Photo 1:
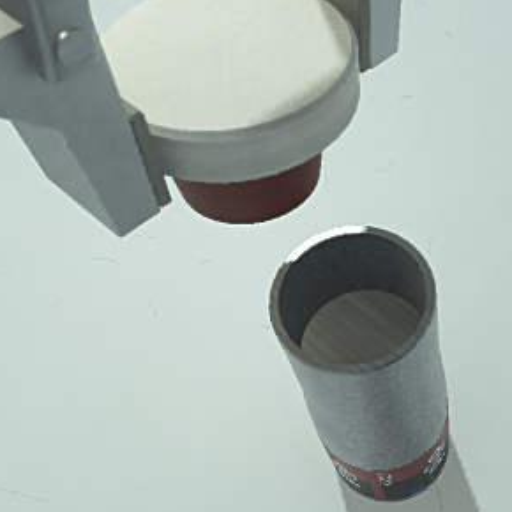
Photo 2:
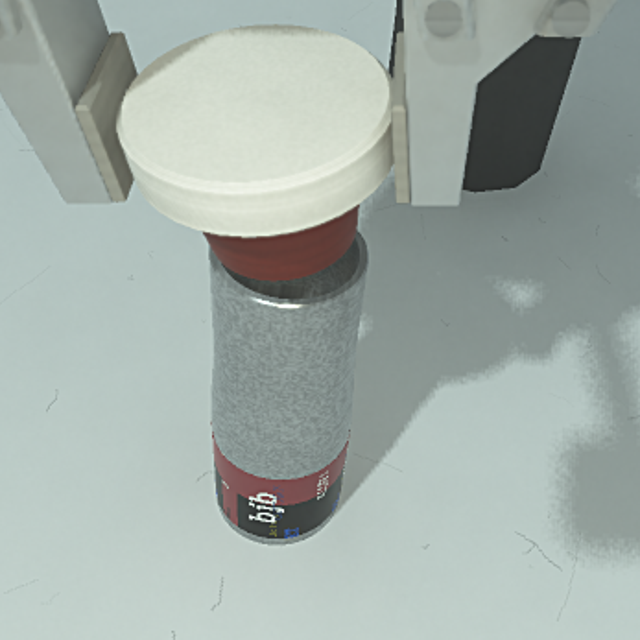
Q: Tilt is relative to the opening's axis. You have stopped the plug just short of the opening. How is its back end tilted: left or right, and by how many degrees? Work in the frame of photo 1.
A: Right, 7°
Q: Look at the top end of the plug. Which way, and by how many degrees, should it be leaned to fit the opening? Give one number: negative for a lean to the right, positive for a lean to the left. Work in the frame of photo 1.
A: +7°
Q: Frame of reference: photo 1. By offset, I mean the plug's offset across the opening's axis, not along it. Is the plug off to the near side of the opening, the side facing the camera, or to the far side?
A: far
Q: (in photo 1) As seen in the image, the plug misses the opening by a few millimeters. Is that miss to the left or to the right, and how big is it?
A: To the left, 11.0 mm
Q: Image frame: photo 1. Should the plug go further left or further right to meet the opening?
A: right
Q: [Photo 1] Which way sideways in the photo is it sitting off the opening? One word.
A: left
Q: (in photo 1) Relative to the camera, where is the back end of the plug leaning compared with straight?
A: Away from the camera
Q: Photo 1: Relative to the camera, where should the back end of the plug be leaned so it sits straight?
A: Toward the camera
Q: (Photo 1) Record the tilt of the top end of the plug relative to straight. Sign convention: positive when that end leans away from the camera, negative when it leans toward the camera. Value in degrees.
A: 8°
